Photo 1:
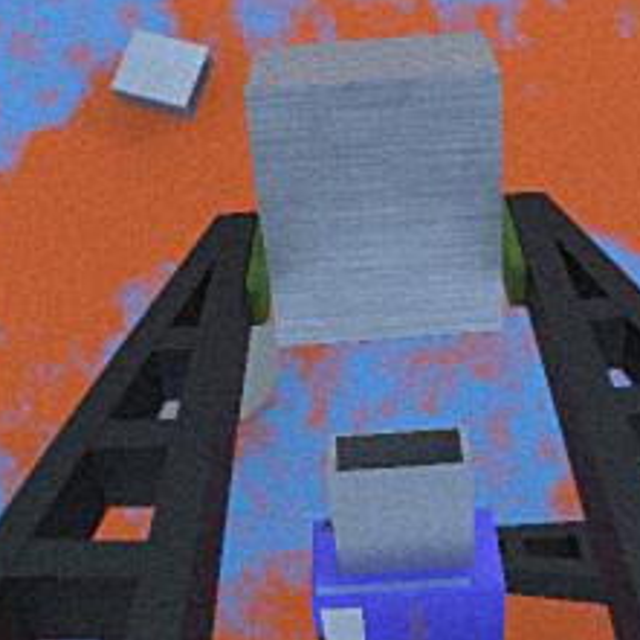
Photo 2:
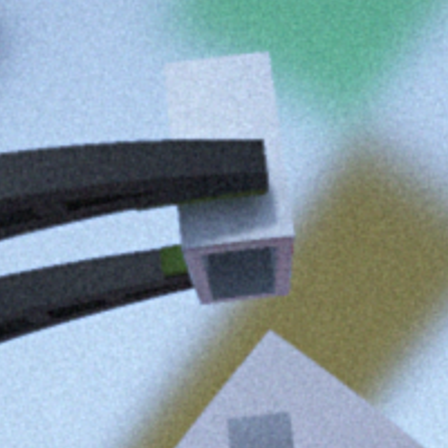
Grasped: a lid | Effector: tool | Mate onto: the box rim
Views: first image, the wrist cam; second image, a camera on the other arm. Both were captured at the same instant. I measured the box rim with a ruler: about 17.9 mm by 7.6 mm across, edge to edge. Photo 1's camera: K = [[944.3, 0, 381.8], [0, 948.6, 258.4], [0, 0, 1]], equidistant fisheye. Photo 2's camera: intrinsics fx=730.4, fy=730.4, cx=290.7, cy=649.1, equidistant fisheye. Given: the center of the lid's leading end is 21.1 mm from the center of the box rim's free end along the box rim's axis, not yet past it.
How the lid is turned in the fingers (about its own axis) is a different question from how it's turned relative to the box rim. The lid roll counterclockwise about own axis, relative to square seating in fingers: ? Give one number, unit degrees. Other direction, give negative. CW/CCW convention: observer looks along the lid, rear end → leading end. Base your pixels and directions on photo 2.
0.0

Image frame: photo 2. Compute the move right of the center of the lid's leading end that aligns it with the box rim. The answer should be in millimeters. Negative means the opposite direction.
0.0
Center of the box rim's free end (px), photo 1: [398, 449]
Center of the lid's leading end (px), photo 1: [388, 307]
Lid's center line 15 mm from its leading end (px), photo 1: [379, 185]
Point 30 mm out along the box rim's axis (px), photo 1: [383, 236]
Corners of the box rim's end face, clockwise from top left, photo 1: [327, 434], [466, 425], [472, 464], [326, 474]
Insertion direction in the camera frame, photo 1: [0.06, 0.87, 0.49]
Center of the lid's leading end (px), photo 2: [241, 275]
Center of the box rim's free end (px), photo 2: [259, 424]
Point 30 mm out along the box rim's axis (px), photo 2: [234, 217]
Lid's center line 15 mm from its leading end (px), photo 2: [230, 179]
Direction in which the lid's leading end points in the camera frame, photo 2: [0.12, 0.98, 0.18]
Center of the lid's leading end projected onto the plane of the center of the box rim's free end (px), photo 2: [259, 424]
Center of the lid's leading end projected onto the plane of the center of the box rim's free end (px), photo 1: [398, 449]
